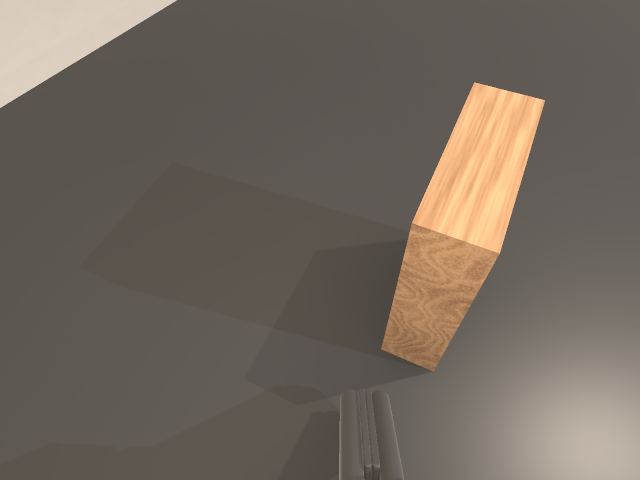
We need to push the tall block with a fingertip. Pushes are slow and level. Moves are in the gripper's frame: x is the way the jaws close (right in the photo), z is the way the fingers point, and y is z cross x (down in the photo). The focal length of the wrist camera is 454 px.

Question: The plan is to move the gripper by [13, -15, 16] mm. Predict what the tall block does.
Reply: It slides along with almost no turn.

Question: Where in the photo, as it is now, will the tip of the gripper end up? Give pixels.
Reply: [406, 339]

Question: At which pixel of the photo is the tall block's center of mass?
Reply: [451, 242]
